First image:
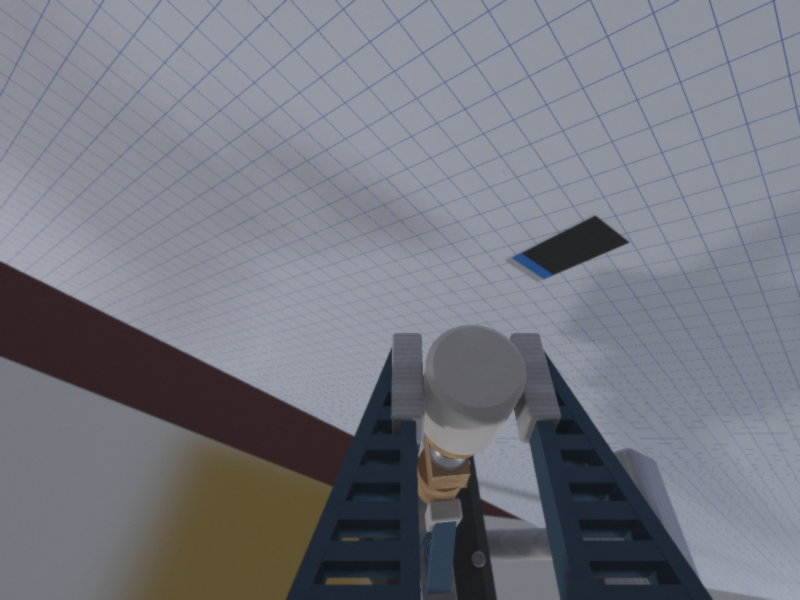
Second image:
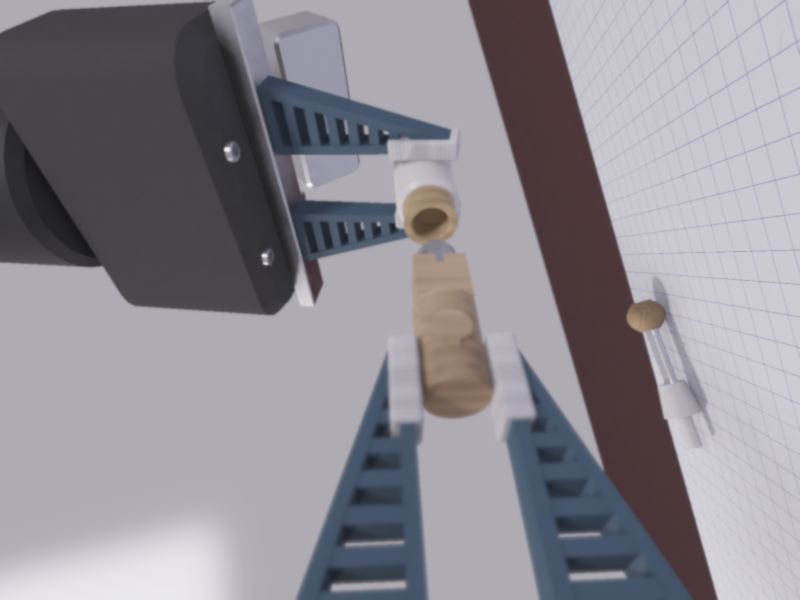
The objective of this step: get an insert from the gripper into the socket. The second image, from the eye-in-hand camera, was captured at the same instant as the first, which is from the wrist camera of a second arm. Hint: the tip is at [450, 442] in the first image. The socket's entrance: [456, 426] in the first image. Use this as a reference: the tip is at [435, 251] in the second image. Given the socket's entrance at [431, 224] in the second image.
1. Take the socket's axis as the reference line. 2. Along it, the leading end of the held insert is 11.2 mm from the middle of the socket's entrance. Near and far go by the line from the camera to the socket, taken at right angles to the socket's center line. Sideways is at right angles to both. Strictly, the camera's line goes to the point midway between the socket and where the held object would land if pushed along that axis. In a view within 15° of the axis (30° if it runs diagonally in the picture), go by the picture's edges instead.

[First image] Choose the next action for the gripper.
It's lined up and straight, so guide it straight in.
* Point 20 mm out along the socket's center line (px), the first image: [446, 453]
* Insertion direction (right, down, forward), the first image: [0.02, -0.54, -0.84]
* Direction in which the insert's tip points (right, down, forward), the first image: [0.02, -0.55, -0.84]
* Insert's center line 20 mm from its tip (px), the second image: [444, 312]
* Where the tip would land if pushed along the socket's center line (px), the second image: [431, 224]
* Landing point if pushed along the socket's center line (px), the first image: [456, 426]
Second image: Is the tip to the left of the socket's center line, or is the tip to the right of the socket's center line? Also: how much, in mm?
0 mm
